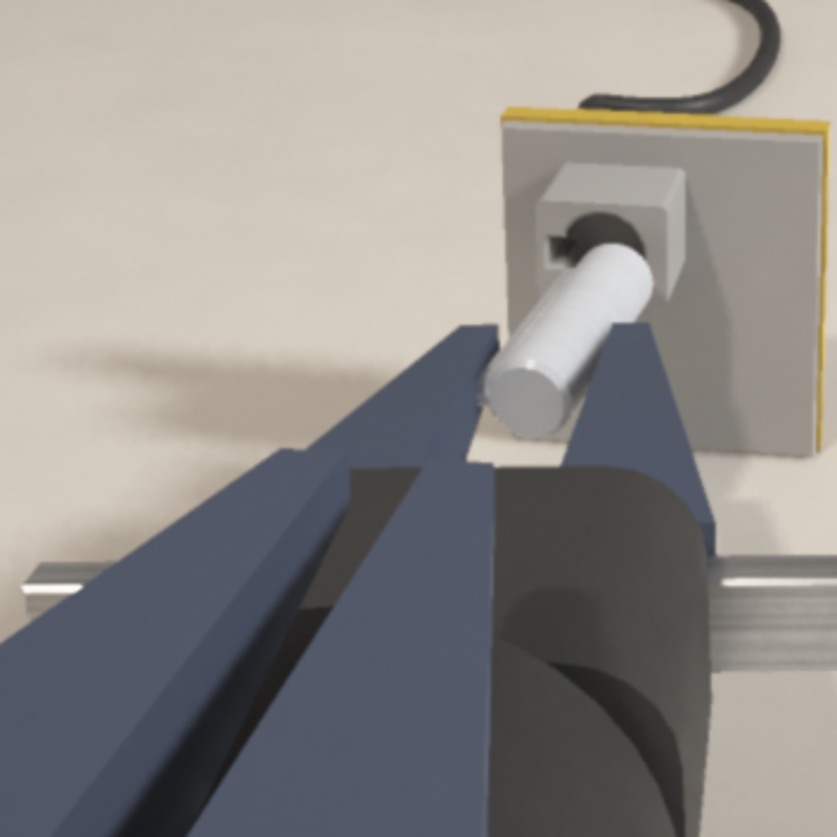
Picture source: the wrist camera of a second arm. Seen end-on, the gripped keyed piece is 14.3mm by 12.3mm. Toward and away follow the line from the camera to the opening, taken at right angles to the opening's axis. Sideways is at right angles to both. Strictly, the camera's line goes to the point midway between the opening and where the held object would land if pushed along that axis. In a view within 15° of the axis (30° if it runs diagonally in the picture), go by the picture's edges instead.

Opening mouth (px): (601, 254)
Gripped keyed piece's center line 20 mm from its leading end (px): (579, 330)
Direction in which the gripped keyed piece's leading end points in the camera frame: [0.21, -0.33, 0.92]
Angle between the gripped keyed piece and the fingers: 11°
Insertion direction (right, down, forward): [0.11, -0.32, 0.94]
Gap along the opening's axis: 5.7 mm
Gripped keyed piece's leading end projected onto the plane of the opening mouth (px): (623, 264)
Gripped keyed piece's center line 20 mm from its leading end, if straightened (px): (591, 328)

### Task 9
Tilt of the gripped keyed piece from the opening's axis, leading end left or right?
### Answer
Right

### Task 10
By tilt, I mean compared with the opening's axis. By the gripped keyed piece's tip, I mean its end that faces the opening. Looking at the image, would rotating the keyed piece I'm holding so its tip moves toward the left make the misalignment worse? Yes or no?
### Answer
No

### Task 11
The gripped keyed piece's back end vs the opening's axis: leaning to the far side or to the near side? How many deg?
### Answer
4° to the far side

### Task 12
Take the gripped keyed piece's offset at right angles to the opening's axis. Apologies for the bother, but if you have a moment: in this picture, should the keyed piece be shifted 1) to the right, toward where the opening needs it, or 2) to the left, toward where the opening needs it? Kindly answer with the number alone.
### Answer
2

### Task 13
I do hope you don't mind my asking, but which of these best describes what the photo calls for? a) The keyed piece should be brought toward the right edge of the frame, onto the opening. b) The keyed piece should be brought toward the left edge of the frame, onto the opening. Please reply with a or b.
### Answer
b
